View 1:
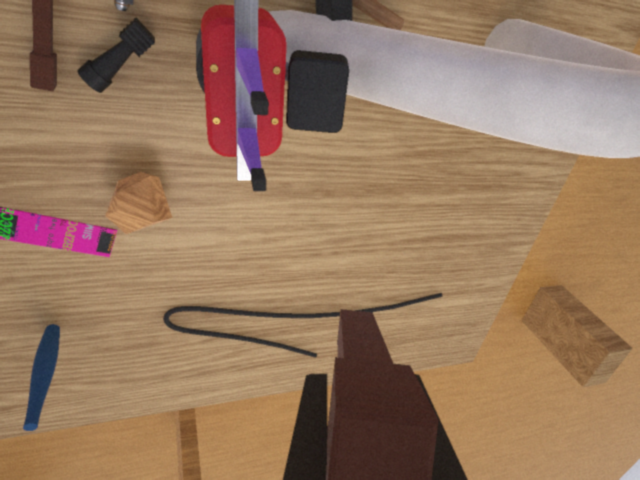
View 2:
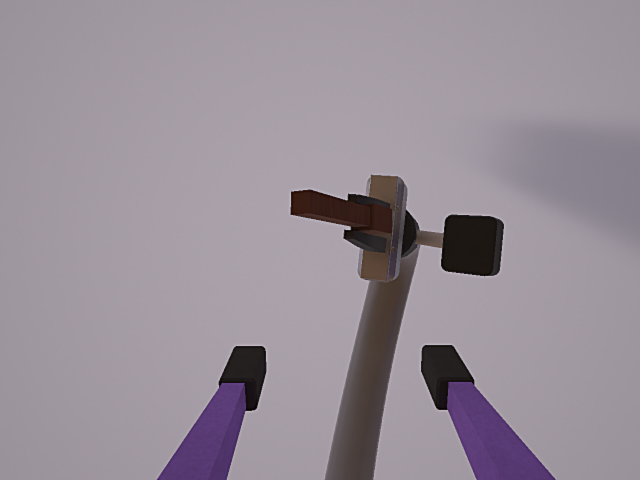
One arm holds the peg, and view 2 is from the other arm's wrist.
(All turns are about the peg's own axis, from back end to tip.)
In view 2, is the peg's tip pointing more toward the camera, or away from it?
toward

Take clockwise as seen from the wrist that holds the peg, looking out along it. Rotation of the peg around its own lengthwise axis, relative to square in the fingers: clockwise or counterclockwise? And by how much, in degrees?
clockwise, 6°
